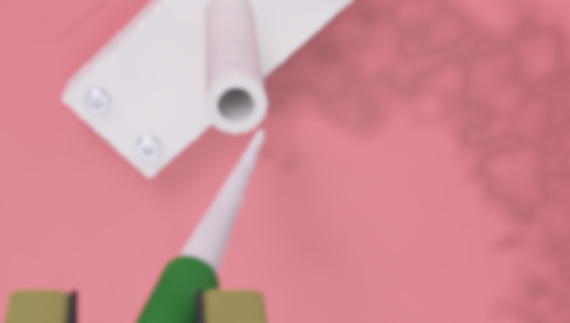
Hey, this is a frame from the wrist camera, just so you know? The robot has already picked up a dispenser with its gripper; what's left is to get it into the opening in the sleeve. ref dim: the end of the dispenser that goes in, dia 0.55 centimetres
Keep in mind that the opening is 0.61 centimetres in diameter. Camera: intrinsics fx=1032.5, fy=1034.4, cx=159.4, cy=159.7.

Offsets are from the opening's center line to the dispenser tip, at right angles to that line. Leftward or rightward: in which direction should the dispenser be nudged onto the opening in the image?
Leftward
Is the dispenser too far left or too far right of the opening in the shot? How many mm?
Right, 4 mm
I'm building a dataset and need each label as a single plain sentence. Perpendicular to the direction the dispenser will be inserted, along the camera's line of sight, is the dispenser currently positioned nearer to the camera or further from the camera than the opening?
It is positioned further from the camera.
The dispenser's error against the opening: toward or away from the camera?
Away
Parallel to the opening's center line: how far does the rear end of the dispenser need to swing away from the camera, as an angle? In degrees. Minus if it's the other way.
2
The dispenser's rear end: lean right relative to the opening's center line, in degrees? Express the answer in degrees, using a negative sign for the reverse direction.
-13
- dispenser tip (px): (261, 133)
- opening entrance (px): (235, 104)
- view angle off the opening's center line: 22 degrees
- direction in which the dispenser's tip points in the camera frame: [0.27, -0.41, 0.87]
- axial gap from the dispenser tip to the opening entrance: 2 mm
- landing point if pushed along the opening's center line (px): (260, 128)
